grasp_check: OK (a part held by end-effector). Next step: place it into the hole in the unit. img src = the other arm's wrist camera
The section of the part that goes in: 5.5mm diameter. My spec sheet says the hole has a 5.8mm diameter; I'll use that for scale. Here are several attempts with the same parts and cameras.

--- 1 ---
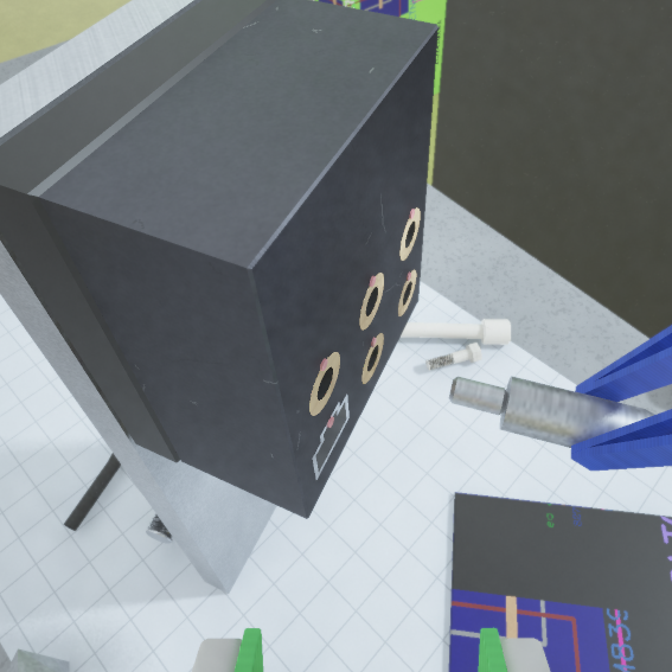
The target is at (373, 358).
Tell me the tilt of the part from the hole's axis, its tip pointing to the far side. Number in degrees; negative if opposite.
-6
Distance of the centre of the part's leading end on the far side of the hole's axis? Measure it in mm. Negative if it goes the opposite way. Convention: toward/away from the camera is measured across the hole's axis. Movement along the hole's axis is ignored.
1.0
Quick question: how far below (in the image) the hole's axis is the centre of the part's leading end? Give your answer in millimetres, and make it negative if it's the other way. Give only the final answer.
0.4
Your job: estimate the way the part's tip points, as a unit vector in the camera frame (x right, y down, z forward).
[-0.96, -0.22, 0.16]

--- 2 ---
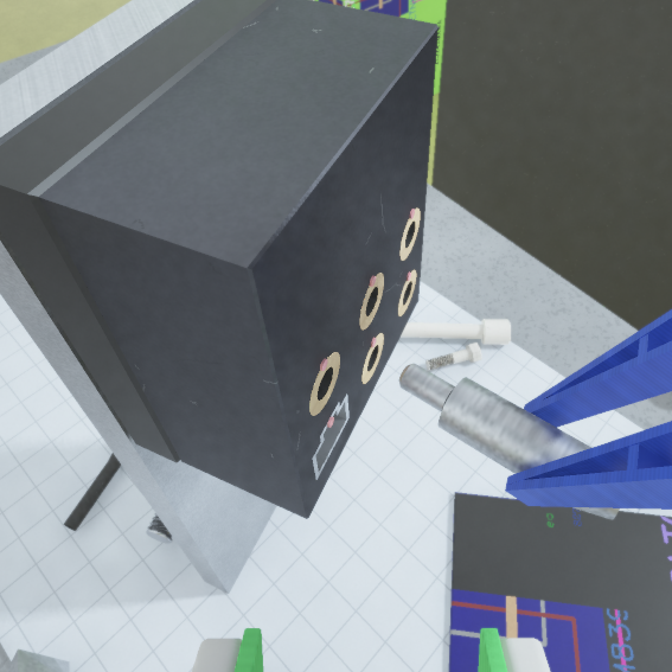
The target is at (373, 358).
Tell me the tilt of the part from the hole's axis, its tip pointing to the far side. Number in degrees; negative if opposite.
7
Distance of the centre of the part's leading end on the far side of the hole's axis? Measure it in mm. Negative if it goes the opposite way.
-4.7
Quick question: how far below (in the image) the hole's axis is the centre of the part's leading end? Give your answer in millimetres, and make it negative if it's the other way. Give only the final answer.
0.7
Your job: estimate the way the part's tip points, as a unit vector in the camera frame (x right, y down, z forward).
[-0.81, -0.42, 0.41]

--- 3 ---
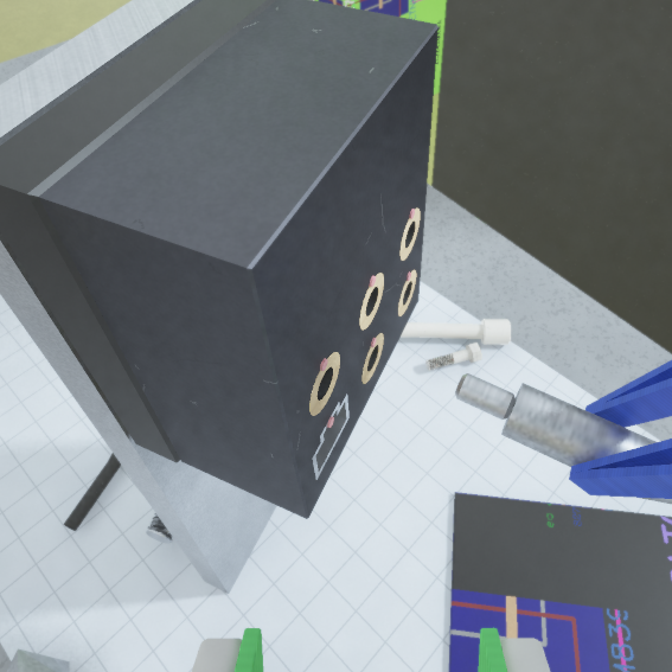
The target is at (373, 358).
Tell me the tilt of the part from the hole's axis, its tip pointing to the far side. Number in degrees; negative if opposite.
-3
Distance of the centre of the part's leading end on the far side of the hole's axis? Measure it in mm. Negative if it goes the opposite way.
-1.6
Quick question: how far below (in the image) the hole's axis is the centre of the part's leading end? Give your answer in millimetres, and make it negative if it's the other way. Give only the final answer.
-1.0
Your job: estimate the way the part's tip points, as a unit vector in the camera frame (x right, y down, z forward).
[-0.89, -0.38, 0.25]

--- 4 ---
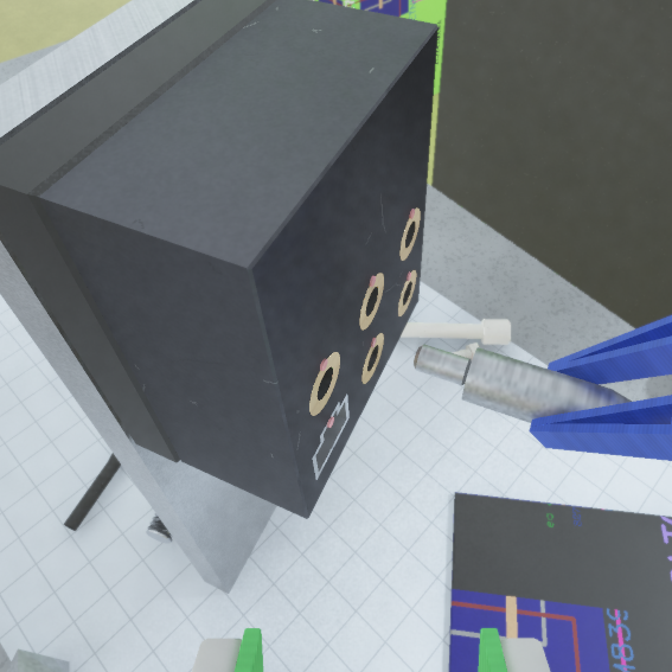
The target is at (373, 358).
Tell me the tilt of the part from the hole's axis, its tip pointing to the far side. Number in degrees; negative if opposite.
-1
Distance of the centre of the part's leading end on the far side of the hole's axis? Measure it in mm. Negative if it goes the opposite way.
-2.2
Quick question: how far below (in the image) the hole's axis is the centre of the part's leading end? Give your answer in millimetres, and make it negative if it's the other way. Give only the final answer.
-3.4
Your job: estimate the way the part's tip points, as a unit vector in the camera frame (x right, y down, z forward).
[-0.93, -0.27, 0.26]

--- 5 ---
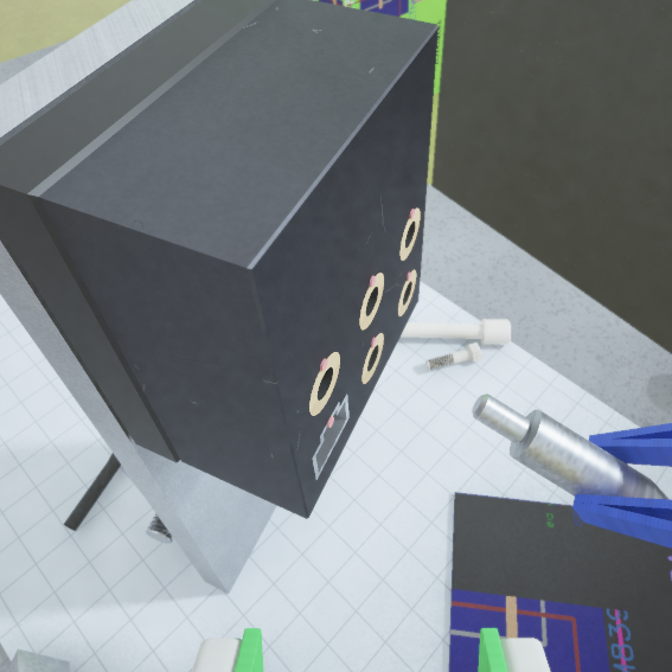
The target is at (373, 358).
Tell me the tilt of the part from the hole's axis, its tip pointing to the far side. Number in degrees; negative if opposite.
-18
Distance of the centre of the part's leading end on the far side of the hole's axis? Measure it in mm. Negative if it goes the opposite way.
-0.5
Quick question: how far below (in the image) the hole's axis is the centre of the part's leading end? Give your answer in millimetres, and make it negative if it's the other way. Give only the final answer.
1.3
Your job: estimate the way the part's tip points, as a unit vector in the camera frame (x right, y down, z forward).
[-0.85, -0.53, -0.01]

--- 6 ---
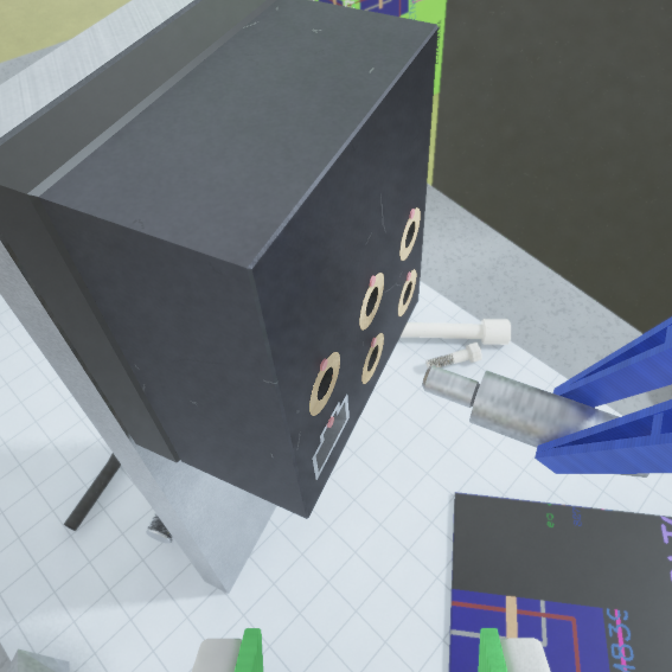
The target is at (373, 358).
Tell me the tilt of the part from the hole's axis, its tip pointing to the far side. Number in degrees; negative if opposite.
0
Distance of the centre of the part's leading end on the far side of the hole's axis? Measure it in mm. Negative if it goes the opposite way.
-0.1
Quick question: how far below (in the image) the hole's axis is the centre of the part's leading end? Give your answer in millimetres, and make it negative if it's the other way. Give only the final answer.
-0.1
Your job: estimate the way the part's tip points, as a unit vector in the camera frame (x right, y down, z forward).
[-0.91, -0.29, 0.28]

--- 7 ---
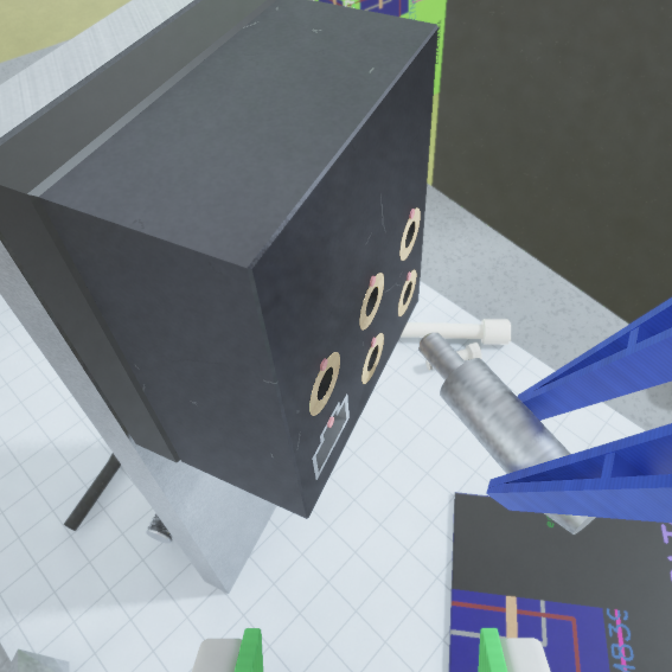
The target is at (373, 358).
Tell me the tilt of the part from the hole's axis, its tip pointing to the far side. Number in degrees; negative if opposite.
19
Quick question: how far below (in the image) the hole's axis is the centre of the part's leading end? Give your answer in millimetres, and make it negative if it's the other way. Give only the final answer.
-7.2
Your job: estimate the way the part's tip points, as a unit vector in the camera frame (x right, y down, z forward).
[-0.56, -0.61, 0.56]

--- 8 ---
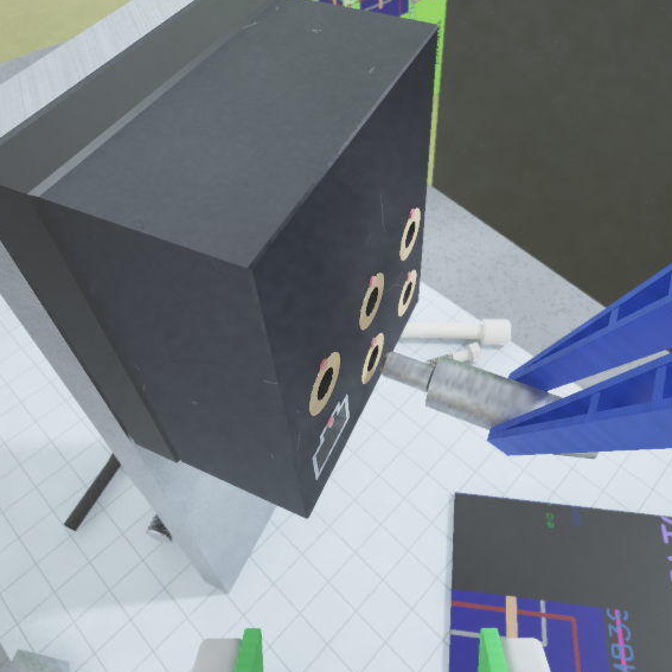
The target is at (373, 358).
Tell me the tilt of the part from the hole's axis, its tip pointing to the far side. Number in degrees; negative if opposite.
0
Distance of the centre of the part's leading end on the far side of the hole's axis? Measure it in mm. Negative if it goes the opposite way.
0.0
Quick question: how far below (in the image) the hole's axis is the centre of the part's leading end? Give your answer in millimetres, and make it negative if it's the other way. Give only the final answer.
0.0
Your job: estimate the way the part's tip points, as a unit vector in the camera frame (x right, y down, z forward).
[-0.91, -0.29, 0.28]
